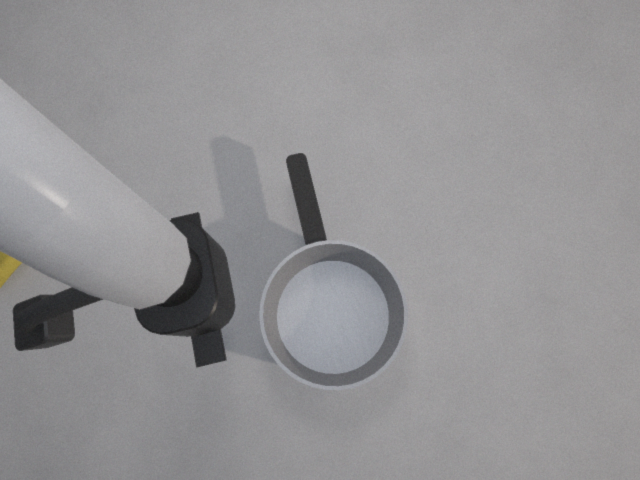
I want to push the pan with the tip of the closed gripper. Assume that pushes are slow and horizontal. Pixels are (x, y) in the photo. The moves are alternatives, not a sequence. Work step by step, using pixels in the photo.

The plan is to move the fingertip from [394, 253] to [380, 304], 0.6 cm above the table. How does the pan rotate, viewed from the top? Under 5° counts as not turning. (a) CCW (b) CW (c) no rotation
Center of mass: [331, 308]
Looking along the push, its line passes 4.8 cm left of the center of mass.
Pushing on the left turns it clockwise.
Answer: b

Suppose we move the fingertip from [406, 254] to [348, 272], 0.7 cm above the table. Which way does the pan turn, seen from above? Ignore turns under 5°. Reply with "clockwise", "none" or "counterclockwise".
Center of mass: [331, 308]
Looking along the push, its line passes 3.3 cm right of the center of mass.
Pushing on the right turns it counterclockwise.
Answer: counterclockwise

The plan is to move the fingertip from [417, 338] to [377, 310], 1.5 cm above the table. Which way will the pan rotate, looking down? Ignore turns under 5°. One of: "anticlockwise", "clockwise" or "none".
Center of mass: [331, 308]
Looking along the push, its line passes 2.6 cm right of the center of mass.
Pushing on the right turns it counterclockwise.
Answer: anticlockwise

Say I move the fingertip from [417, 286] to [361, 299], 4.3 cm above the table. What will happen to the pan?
Center of mass: [331, 308]
The line of the push goes through the center of mass.
That leaves almost no lever to turn it.
Answer: It slides along with almost no turn.

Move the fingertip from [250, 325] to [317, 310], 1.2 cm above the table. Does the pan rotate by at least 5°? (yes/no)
Center of mass: [331, 308]
Looking along the push, its line passes 0.2 cm left of the center of mass.
That leaves almost no lever to turn it.
Answer: no

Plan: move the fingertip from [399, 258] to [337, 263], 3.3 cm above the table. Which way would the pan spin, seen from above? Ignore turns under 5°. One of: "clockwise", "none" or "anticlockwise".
Center of mass: [331, 308]
Looking along the push, its line passes 4.4 cm right of the center of mass.
Pushing on the right turns it counterclockwise.
Answer: anticlockwise
